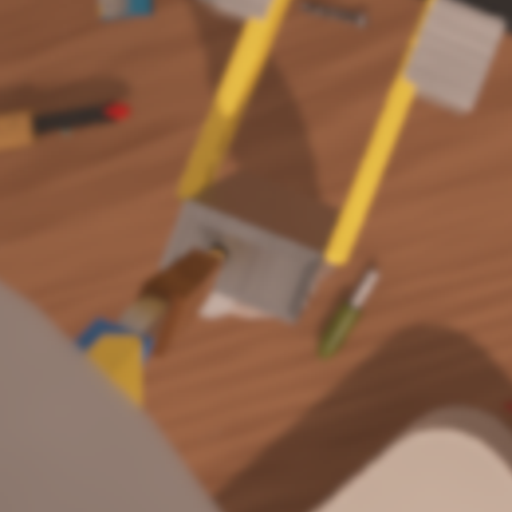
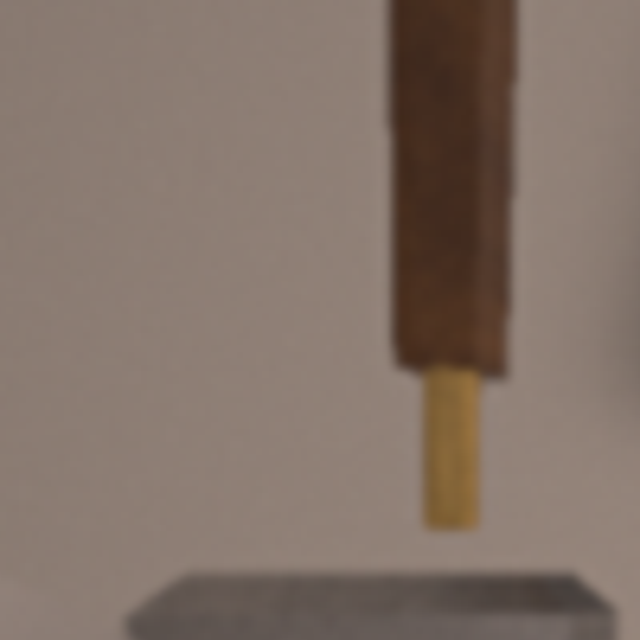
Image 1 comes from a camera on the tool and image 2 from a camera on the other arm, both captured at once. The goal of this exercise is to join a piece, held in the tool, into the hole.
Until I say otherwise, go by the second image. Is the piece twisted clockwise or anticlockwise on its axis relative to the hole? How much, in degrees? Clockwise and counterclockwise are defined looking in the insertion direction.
Hard to tell from this view: probably between 19 deg clockwise and 16 deg anticlockwise. I'd look again from closer, or from another side.
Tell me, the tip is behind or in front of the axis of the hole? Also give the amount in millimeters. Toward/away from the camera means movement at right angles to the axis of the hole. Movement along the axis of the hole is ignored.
0.1 mm behind
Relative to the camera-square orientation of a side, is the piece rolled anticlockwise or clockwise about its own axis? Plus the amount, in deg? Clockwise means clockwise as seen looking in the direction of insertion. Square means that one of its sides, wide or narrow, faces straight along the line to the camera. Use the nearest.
Can't tell exactly from this view: probably between 21 deg clockwise and 18 deg anticlockwise. I'd look again from closer, or from another side.
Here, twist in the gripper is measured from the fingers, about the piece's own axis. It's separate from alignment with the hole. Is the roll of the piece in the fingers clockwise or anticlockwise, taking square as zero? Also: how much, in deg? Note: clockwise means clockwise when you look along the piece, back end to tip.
Hard to tell from this view: probably between 51 deg clockwise and 16 deg clockwise. A closer look or another angle would help.
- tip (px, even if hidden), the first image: (214, 261)
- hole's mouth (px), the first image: (216, 258)
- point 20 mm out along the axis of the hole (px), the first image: (189, 282)
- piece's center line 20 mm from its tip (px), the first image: (187, 287)
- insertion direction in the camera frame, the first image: [-0.02, -0.11, 0.99]
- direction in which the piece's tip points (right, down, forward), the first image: [-0.02, -0.11, 0.99]
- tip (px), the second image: (451, 531)
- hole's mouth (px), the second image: (453, 572)
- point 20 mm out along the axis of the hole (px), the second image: (456, 243)
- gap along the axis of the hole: 2.5 mm
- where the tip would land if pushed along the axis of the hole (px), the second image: (450, 572)
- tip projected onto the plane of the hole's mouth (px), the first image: (217, 259)
